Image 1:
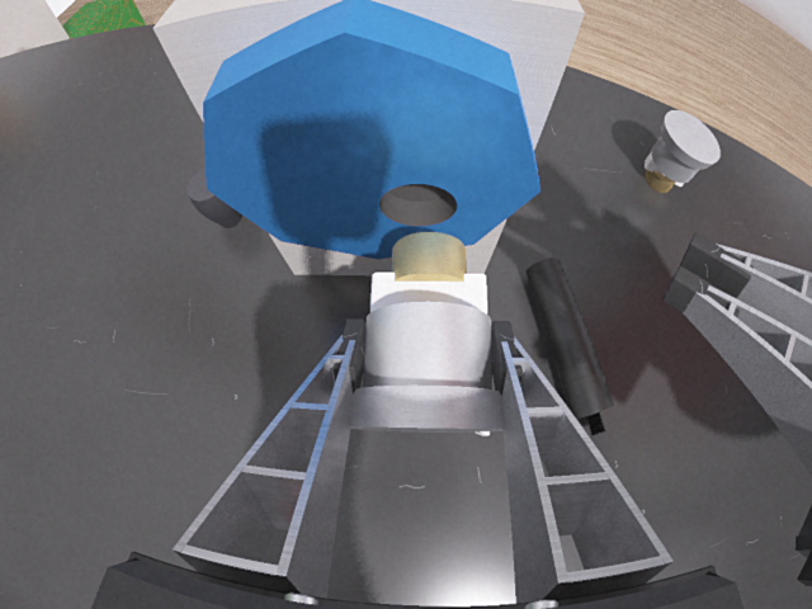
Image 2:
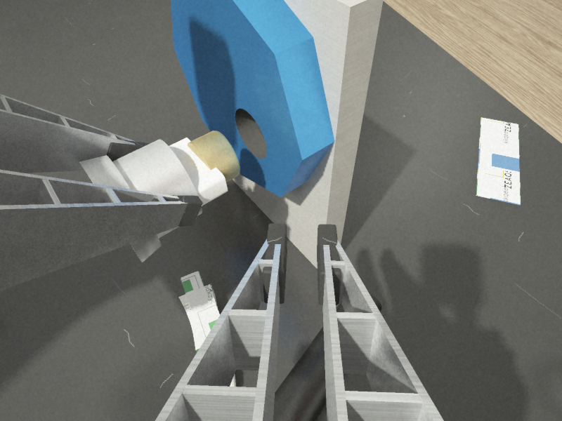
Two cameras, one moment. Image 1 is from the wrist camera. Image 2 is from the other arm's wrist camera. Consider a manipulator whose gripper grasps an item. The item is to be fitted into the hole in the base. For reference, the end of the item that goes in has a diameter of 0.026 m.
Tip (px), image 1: (429, 249)
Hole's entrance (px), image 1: (418, 206)
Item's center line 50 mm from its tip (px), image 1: (427, 392)
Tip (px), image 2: (226, 153)
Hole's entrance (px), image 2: (250, 134)
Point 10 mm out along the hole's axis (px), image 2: (234, 142)
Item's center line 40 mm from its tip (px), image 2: (155, 190)
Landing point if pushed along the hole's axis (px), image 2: (255, 138)
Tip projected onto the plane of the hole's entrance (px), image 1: (429, 206)
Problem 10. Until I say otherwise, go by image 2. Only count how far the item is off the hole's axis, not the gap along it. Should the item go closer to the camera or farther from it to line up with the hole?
Farther
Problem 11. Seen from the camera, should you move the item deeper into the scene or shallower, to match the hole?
Deeper
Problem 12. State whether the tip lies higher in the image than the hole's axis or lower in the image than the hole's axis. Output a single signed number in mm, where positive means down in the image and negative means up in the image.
+3
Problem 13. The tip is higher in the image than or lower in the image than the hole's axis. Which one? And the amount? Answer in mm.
Lower, 3 mm
